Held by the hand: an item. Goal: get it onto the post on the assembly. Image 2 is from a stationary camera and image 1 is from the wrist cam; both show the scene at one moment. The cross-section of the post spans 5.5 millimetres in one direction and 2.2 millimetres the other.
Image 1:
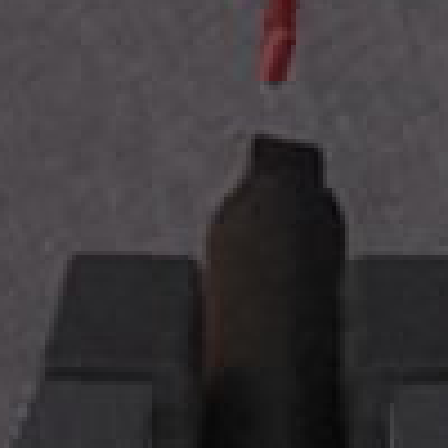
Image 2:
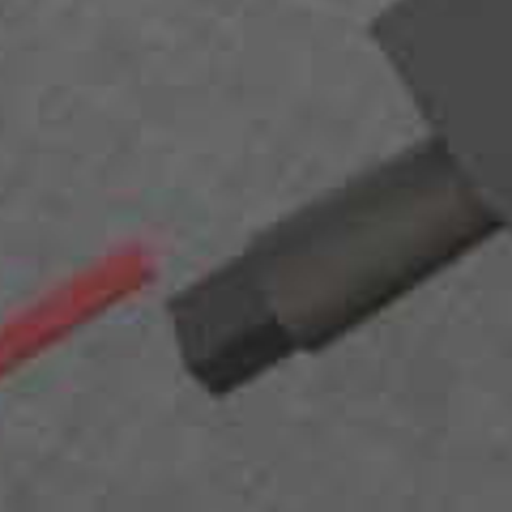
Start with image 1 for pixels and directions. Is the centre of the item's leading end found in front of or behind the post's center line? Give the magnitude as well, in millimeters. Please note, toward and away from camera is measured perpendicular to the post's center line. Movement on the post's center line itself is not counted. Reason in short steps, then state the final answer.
Image 1: leading end at (277, 184), post at (277, 59)
Image 2: leading end at (191, 350), post at (150, 254)
Let g be the gap along the axis, d the offset away from image 1's camera, and s the offset to the right in image 1
s ≈ 0.6 mm
In image 1 it looks 11.3 mm out along the axis: 0.4 g + 0.92 d = 11.3
In image 2 it looks -1.7 mm out along the axis: 0.96 g - 0.17 d + 0.21 s = -1.7
Solving: g = 0.3 mm, d = 12.2 mm
Answer: Behind, 12.2 mm

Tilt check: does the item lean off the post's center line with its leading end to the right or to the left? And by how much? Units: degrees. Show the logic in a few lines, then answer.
Leading end at (277, 184)
30 mm back along its center line: (274, 372)
If it were straight, that would be at (266, 370)
The difference has a component of 7.5 px to the right
At about 13.82 px/mm, that's 7.5 / 13.82 = 0.5 mm
Its back end leans asin(0.5 / 30) = 1° that way, so its leading end points to the left
Answer: Left, 1°

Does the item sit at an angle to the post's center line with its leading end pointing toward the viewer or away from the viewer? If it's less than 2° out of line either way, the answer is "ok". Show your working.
If it were straight, the item would be seen about 28° from end-on
It's seen about 28° from end-on
Its back end leans 28 - 28 = 0°
Answer: ok

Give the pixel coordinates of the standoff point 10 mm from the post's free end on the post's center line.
(274, 108)

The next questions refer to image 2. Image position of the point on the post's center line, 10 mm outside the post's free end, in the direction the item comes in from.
(232, 201)

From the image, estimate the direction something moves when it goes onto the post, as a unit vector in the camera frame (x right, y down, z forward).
[-0.79, 0.56, 0.26]

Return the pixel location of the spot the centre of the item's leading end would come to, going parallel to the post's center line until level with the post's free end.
(189, 351)

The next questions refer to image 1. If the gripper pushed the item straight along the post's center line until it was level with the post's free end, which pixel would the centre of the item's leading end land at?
(277, 183)
